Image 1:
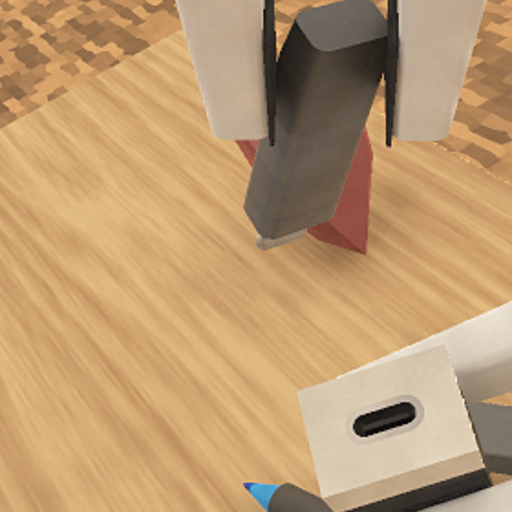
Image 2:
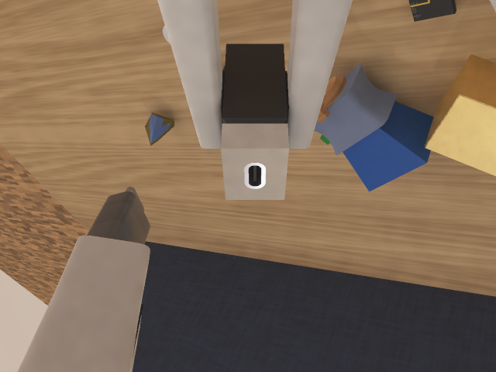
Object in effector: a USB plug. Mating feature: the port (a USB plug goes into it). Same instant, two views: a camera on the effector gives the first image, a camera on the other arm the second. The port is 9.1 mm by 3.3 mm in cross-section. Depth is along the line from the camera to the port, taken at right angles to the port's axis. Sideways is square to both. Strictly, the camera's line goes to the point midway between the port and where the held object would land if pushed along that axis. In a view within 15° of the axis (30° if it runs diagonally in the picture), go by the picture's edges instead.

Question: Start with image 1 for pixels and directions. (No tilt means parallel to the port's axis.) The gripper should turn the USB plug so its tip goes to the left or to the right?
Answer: So the tip goes to the right.
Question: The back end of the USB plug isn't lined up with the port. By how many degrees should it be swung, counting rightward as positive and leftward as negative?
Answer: -25°
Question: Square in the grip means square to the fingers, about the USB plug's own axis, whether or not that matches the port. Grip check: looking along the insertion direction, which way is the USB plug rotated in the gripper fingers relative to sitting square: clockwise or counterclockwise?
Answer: Counterclockwise
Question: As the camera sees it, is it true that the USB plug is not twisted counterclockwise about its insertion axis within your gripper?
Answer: No
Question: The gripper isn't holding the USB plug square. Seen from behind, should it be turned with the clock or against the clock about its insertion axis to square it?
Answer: It should be turned with the clock.
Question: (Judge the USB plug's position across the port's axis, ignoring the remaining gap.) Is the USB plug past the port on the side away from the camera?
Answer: Yes
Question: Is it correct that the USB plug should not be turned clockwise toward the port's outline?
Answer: No
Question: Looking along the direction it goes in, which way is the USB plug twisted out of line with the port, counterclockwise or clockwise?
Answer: It's twisted 17° counterclockwise out of line.
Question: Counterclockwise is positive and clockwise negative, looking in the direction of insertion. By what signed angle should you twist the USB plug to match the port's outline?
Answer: -17°
